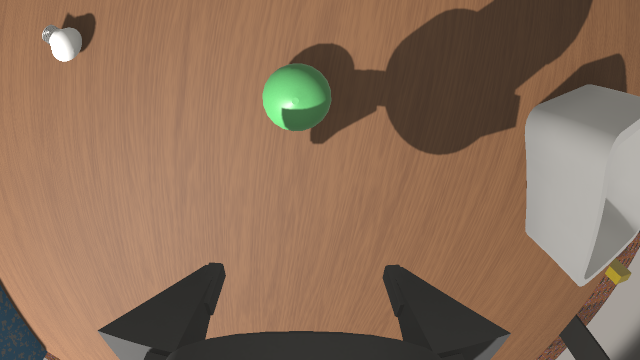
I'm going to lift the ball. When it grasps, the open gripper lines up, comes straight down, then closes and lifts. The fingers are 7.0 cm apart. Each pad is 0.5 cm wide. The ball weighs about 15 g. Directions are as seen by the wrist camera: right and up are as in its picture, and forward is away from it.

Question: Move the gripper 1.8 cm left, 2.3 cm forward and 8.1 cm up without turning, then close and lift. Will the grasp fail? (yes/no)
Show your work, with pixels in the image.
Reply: Open fingertips: [208, 103] and [339, 103]
Their height above the table: 2.1 cm
Way in: clear.
The fingers overlap it by 1.5 cm from their tips.
Width at the pads: 3.4 cm
Once gripped, the pads press on it about 10° from head-on.
Weight: about 15 g
Center of mass: [296, 97], 0.2 cm horizontally from the middle of where it's gripped
The pads can hold that.
Answer: no

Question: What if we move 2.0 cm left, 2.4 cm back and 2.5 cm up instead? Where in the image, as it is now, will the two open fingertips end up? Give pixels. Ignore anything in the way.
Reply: [151, 219] and [345, 227]

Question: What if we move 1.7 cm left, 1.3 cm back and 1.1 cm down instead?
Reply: [181, 299] and [349, 308]

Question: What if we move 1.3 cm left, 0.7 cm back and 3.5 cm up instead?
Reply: [188, 190] and [359, 194]

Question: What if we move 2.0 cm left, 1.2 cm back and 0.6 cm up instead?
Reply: [172, 261] and [341, 269]

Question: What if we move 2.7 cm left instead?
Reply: [172, 264] and [322, 273]

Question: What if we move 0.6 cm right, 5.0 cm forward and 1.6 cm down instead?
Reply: [262, 269] and [374, 269]

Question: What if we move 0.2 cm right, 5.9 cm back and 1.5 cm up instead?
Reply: [147, 284] and [449, 288]

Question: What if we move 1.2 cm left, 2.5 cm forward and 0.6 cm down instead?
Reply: [221, 264] and [351, 268]
